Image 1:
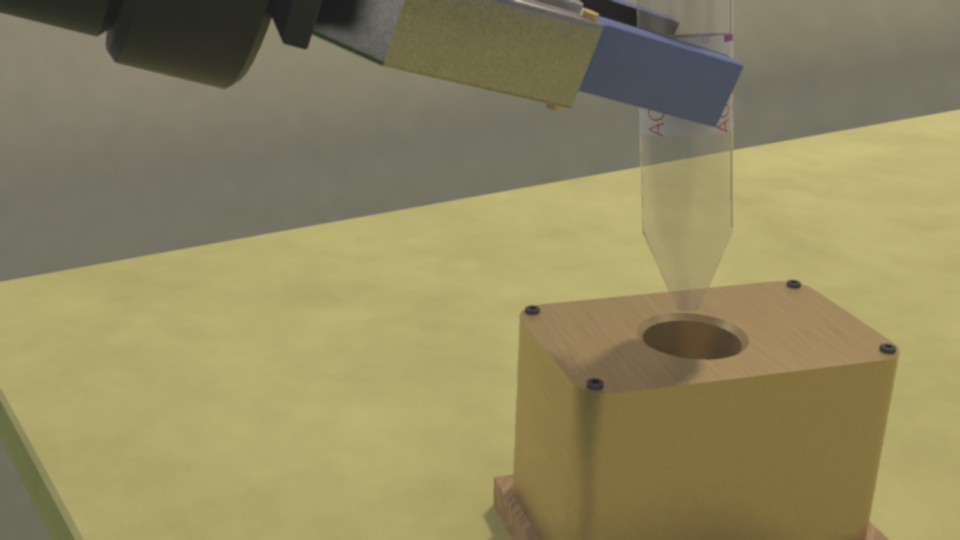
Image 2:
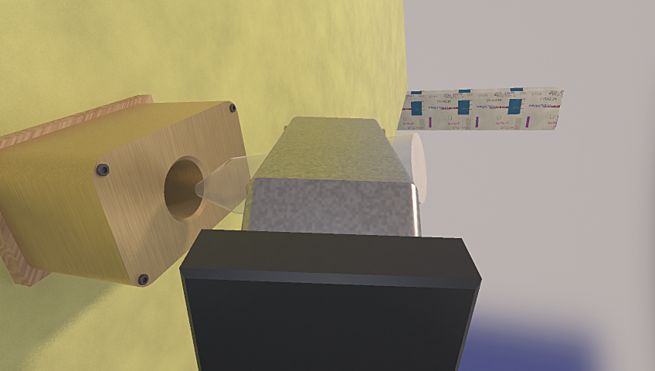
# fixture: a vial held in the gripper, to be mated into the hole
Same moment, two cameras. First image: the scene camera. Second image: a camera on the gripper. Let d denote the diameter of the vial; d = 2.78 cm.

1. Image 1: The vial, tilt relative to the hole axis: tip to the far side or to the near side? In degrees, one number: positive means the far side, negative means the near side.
-7
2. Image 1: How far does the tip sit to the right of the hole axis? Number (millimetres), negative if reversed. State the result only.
-2
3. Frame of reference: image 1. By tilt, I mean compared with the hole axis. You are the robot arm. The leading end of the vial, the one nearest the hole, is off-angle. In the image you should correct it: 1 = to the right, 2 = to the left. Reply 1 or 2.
2
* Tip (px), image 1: (688,308)
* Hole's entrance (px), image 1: (692,335)
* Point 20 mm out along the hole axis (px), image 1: (698,276)
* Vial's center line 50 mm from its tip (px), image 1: (686,150)
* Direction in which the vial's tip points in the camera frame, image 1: [0.06, 0.97, 0.23]
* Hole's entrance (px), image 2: (188,189)
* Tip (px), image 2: (199,189)
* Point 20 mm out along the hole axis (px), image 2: (220,191)
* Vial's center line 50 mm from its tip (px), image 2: (283,181)
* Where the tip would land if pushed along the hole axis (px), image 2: (185,188)
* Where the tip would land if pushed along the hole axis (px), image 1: (685,334)
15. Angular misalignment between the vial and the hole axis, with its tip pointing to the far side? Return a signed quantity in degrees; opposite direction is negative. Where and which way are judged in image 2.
6
